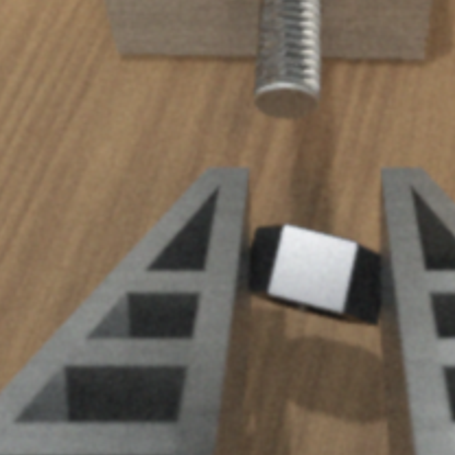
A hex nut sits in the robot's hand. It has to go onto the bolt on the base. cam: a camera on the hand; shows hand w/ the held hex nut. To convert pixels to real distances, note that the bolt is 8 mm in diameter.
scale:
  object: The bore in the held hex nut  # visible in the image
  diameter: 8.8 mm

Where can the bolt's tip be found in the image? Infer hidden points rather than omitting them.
(286, 103)
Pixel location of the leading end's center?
(323, 241)
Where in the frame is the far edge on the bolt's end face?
(286, 120)
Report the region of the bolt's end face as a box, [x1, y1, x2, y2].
[253, 86, 319, 120]
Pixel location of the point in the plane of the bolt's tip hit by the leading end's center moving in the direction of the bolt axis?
(325, 114)
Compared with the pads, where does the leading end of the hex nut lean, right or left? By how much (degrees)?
14° right
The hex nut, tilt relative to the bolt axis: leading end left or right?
right
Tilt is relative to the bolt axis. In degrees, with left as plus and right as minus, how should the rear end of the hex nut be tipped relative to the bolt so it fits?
-12°
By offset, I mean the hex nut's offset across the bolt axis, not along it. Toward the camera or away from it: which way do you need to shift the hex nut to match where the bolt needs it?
Toward
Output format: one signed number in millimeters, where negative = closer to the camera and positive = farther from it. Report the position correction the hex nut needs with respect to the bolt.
-2.2
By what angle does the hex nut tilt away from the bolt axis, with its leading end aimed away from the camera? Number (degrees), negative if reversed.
-15
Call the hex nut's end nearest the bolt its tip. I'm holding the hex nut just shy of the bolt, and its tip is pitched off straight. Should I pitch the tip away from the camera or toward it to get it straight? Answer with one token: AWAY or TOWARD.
AWAY
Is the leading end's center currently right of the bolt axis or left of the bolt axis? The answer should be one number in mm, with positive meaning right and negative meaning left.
4.5
